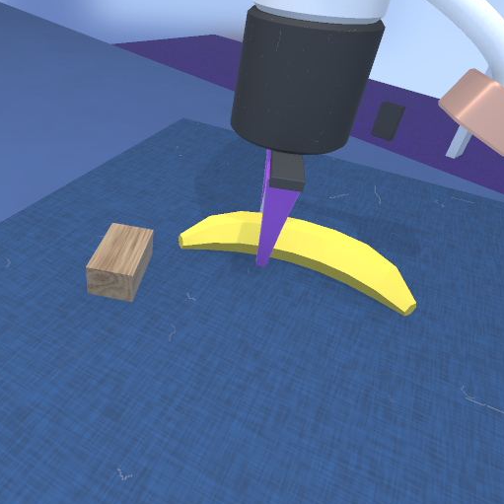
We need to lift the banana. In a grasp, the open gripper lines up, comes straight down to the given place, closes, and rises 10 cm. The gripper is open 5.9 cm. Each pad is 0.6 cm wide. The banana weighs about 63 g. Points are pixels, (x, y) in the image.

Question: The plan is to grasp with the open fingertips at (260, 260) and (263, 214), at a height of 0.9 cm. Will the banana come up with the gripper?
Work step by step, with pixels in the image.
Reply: Way in: clear.
The fingers overlap it by 1.6 cm from their tips.
Width at the pads: 2.8 cm
Once gripped, the pads press on it head-on.
Weight: about 63 g
Center of mass: (295, 247), 2.4 cm horizontally from the middle of where it's gripped
The pads can hold that.
Answer: Yes
